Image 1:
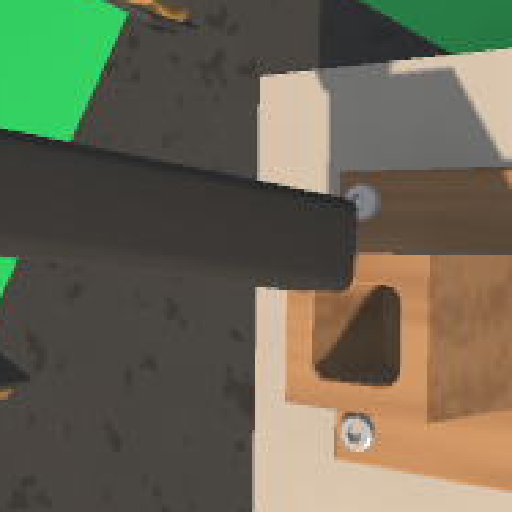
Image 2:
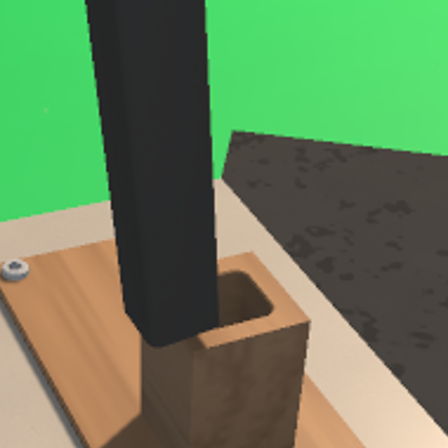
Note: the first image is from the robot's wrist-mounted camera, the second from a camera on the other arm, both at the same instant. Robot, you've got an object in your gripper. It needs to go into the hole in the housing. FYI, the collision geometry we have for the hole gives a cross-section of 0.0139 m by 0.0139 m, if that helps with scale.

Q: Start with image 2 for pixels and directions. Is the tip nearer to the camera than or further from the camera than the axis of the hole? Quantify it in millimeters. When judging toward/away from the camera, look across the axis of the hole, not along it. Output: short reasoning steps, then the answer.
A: Image 2: tip at [171, 315], hole at [224, 298]
Image 1: tip at [314, 245], hole at [353, 332]
Let g be the gap along the axis, d the offset away from image 2's camera, and s the offset to the right in image 2
s ≈ -9.0 mm
In image 2 it looks -3.4 mm out along the axis: 0.8 g + 0.6 d + 0.02 s = -3.4
In image 1 it looks 3.9 mm out along the axis: 0.55 g - 0.68 d + 0.48 s = 3.9
Solving: g = 3.1 mm, d = -9.6 mm
Answer: nearer, 9.6 mm

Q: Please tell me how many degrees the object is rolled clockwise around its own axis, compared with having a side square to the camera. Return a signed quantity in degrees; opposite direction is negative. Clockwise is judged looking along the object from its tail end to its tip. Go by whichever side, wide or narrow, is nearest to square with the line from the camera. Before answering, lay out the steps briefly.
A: Across its tip, its midline runs from [135, 327] to [207, 302]
Square to the camera, that would run from [132, 318] to [211, 312]
So it's rolled about 22° anticlockwise
Answer: -22

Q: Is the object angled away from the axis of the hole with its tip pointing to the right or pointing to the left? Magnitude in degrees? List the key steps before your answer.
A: Tip at [171, 315]
50 mm back along its center line: [147, 34]
If it were straight, that would be at [178, 26]
The difference has a component of 30.5 px to the left
At about 7.37 px/mm, that's 30.5 / 7.37 = 4.1 mm
Its tail end leans asin(4.1 / 50) = 5° that way, so its tip points to the right
Answer: right, 5°

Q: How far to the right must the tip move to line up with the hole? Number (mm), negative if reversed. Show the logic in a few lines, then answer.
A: Tip at [171, 315], hole at [224, 298]
Gap along the axis ≈ 3.1 mm
Pushed straight in, it lands at [171, 329]
Its miss has a component of 51.7 px to the left
Scale that way ≈ 5.78 px/mm
Offset = 51.7 / 5.78 = 8.9 mm
Answer: +8.9

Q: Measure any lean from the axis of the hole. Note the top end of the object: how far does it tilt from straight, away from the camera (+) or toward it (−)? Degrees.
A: -3°

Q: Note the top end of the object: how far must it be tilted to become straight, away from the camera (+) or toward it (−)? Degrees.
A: 3°
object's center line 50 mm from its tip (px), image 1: [57, 204]
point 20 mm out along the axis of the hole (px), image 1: [264, 339]
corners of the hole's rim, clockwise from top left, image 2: [172, 285], [242, 268], [277, 311], [205, 330]
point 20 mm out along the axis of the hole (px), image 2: [230, 200]
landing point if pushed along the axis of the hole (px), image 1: [327, 245]
